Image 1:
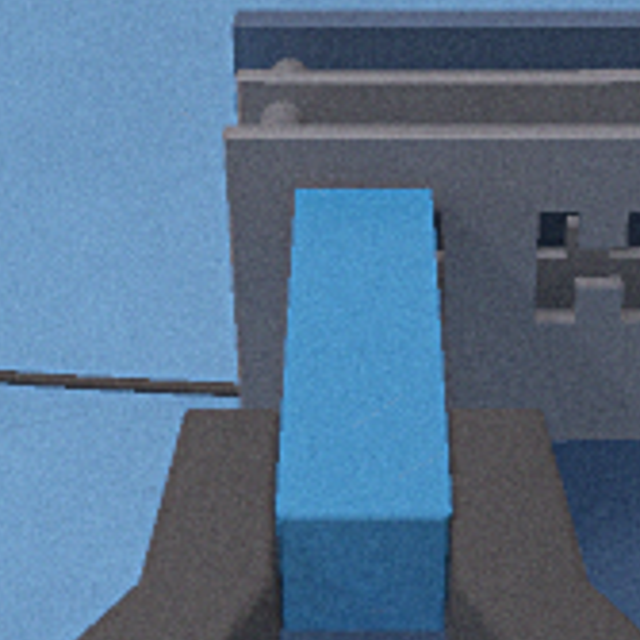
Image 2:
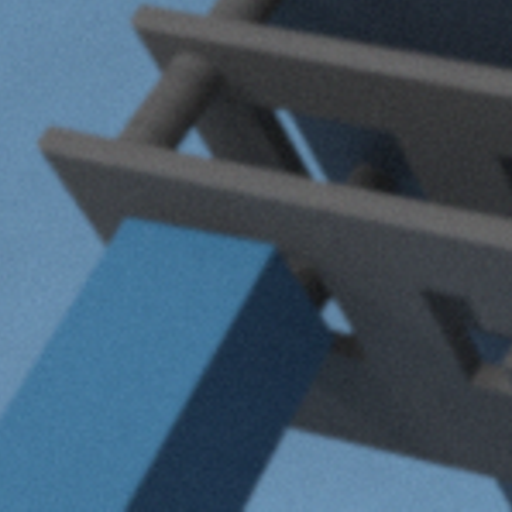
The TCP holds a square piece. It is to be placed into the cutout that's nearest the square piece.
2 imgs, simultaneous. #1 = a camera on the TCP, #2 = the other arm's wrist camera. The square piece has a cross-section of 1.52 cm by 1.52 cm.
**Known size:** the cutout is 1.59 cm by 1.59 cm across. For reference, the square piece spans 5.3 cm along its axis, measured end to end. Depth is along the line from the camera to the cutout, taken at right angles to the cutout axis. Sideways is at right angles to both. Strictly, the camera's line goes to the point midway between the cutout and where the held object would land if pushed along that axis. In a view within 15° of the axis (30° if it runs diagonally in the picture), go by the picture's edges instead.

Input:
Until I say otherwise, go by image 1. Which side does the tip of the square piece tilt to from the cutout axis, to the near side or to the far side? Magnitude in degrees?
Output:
Near side, 2°
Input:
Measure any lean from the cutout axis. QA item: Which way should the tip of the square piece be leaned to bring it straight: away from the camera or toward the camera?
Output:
The tip should be leaned 2° away from the camera.
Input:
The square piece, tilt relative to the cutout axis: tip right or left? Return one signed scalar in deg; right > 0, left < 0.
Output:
-2
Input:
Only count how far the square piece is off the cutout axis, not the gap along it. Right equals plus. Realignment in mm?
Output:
1.6 mm
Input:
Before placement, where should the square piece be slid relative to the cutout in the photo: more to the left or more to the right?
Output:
It should be slid more to the right.
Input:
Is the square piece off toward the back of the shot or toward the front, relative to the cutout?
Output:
Toward the front
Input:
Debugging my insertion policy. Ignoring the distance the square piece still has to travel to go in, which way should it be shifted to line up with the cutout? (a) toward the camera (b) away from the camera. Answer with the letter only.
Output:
b
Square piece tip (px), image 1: (363, 242)
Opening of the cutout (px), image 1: (376, 268)
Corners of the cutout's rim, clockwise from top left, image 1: (305, 208), (445, 209), (444, 325), (309, 324)
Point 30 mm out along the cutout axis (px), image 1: (367, 427)
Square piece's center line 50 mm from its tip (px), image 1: (363, 550)
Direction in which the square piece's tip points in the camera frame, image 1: [0.00, -0.44, 0.90]
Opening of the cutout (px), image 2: (267, 296)
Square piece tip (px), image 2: (234, 275)
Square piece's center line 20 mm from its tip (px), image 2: (114, 482)
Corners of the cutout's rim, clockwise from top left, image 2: (160, 228), (311, 261), (371, 363), (226, 329)
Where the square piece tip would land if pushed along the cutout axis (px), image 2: (238, 268)
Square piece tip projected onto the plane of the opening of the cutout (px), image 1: (363, 239)
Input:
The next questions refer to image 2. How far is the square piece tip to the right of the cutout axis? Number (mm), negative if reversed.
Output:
-3.4
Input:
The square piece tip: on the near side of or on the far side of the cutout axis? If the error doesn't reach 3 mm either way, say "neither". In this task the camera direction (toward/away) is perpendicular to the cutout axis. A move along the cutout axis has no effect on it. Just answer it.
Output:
neither
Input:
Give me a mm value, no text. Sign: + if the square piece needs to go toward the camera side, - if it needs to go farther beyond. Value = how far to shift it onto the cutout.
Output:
-2.3
